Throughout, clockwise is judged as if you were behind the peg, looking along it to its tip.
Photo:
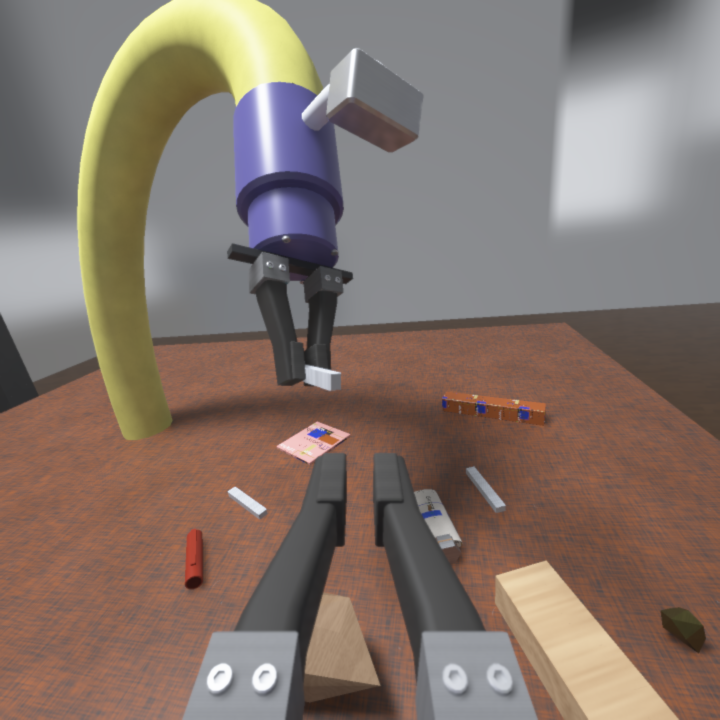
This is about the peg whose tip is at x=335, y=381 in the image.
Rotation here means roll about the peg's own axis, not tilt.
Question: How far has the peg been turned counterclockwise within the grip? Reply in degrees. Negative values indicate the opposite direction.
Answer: -6
